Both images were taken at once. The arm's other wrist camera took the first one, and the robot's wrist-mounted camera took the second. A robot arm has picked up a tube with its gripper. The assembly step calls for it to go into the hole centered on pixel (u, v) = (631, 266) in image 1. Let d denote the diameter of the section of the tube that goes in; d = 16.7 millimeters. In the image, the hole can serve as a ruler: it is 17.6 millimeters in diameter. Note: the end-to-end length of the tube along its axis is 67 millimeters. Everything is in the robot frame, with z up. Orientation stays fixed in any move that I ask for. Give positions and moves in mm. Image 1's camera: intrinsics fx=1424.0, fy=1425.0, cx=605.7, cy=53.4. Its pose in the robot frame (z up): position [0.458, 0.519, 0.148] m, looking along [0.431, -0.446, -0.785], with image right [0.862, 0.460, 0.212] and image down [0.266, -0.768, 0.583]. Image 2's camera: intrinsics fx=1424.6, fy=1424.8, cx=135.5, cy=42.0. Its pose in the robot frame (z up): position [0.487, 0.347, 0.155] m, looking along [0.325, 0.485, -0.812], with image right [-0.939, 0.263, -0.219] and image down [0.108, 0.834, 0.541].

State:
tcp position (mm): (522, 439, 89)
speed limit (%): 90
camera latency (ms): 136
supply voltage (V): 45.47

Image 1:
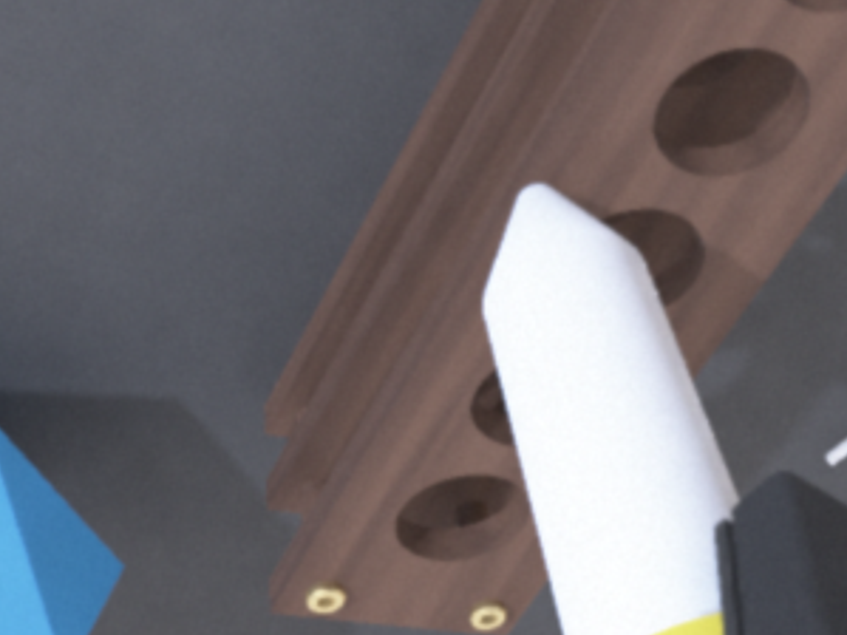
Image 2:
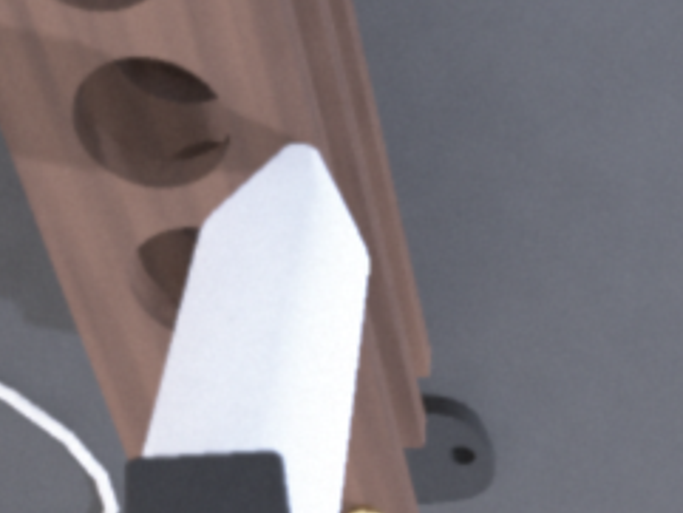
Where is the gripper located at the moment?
(522, 439, 89)

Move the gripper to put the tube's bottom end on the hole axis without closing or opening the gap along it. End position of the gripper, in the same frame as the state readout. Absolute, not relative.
(537, 433, 89)
